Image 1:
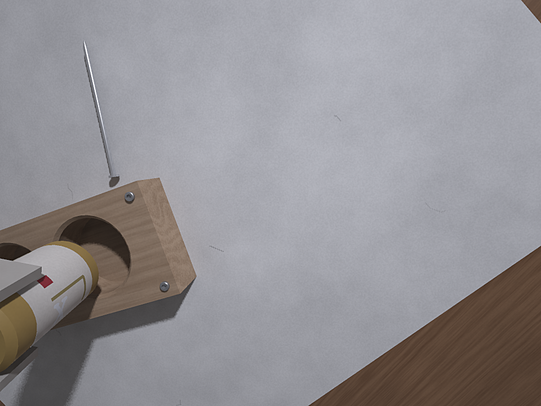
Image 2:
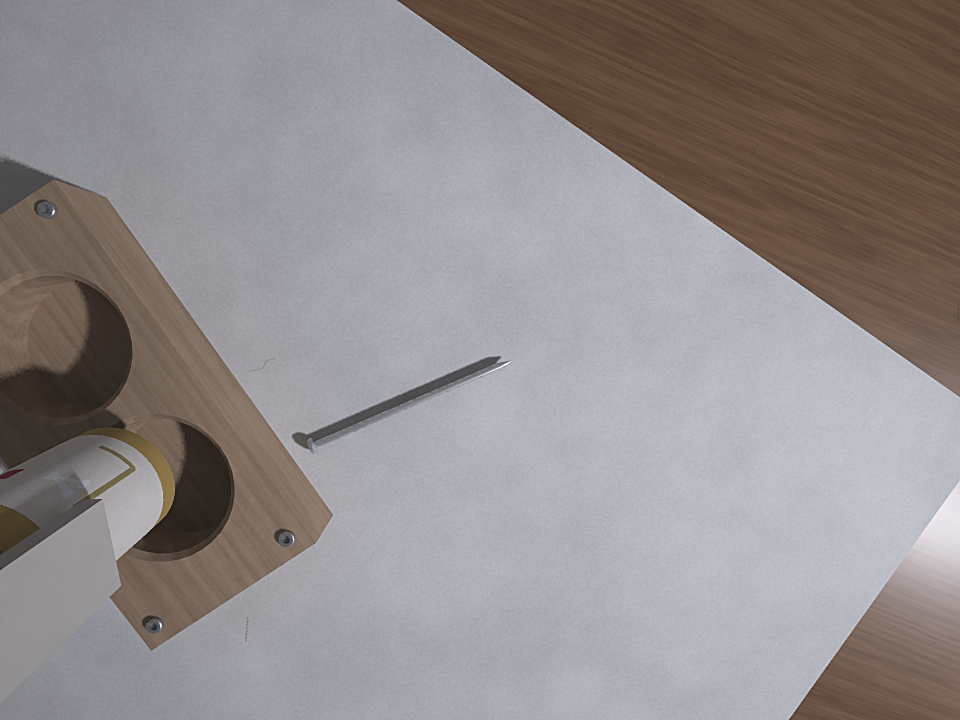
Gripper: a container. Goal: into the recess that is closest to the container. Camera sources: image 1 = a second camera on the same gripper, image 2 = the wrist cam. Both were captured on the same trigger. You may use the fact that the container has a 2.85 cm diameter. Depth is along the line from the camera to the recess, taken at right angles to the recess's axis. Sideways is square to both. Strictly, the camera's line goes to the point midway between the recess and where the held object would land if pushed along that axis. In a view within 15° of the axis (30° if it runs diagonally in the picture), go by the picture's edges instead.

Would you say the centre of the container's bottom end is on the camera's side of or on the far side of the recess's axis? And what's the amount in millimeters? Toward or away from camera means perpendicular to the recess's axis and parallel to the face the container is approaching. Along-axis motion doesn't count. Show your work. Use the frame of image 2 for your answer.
Image 2: leading end at [122, 477], recess at [157, 488]
Image 1: leading end at [69, 269], recess at [90, 257]
Let g be the gap along the axis, d the offset away from image 2's camera, and s the offset downward in image 2
s ≈ -6.6 mm
In image 2 it looks 4.9 mm out along the axis: 0.55 g + 0.84 d + 0.03 s = 4.9
In image 1 it looks 0.7 mm across the axis (down is positive): 0.98 d + 0.19 s = 0.7
Solving: g = 6.2 mm, d = 2.0 mm
Final answer: 2.0 mm to the far side
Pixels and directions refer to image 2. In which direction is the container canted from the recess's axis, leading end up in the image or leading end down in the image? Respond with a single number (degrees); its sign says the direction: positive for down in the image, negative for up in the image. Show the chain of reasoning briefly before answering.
Leading end at [122, 477]
10 mm back along its center line: [94, 497]
If it were straight, that would be at [95, 491]
The difference has a component of 4.6 px down in the image
At about 4.33 px/mm, that's 4.6 / 4.33 = 1.1 mm
Its tail end leans asin(1.1 / 10) = 6° that way, so its leading end points up in the image
Final answer: -6
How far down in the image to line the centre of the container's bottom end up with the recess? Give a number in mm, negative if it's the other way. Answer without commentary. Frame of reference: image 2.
6.6
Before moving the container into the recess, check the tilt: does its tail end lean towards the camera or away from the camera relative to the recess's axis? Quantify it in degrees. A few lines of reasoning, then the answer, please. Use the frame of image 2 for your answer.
If it were straight, the container would be seen about 35° from end-on
It's seen about 41° from end-on
Its tail end leans 41 - 35 = 6° away from the camera, so its leading end points towards the camera
Final answer: 6 degrees away
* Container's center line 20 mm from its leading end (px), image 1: [34, 292]
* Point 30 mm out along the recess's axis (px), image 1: [31, 285]
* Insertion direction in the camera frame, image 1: [0.13, -0.15, 0.98]
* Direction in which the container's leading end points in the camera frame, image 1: [0.00, -0.23, 0.97]
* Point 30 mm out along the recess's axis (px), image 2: [76, 535]
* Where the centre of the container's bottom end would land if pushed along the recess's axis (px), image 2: [137, 470]
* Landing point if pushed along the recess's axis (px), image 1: [79, 264]
